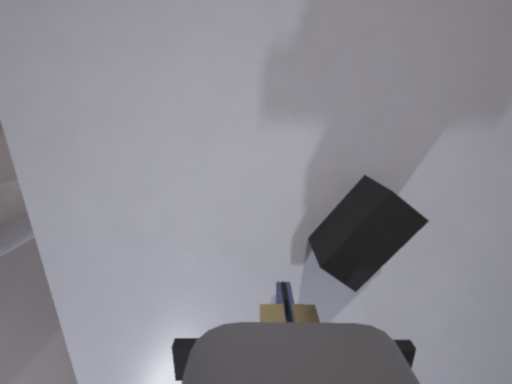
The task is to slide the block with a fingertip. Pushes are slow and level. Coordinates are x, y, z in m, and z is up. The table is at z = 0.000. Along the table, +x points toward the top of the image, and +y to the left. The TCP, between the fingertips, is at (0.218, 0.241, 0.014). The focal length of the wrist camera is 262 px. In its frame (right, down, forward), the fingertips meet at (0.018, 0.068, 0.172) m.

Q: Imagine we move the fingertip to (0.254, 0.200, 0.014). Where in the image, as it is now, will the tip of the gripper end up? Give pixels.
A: (350, 245)

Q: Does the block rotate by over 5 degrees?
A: Yes
